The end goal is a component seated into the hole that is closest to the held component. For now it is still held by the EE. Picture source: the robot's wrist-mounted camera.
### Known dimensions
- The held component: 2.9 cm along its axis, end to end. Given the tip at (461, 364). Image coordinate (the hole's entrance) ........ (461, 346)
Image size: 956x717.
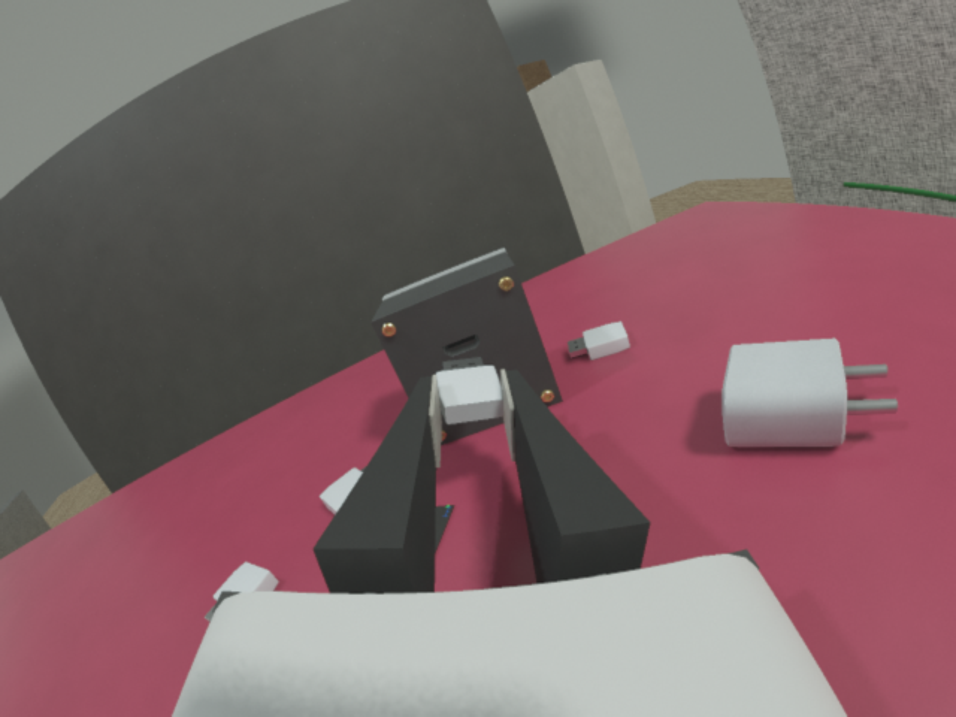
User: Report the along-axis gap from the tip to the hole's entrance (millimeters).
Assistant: 15.1
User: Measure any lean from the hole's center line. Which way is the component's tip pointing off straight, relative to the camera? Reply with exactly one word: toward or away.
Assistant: toward
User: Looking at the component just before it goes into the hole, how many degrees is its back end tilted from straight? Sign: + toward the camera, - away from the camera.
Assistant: -9°
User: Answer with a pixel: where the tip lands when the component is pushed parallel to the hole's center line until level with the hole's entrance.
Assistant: (461, 349)
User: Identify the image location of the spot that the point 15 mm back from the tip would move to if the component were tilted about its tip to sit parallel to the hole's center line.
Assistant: (462, 381)
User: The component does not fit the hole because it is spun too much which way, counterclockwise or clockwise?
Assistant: clockwise
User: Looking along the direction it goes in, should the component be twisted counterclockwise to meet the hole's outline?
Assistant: Yes.
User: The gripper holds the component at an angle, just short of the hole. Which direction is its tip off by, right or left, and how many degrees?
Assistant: Left, 6 degrees
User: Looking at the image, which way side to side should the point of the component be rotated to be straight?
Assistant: Right
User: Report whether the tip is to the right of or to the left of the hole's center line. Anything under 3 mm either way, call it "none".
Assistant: none
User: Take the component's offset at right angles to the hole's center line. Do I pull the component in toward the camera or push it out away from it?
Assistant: Pull it in toward the camera, 1.4 mm.
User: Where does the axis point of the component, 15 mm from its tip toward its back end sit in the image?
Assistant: (467, 386)
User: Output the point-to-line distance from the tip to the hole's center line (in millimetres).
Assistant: 1.5
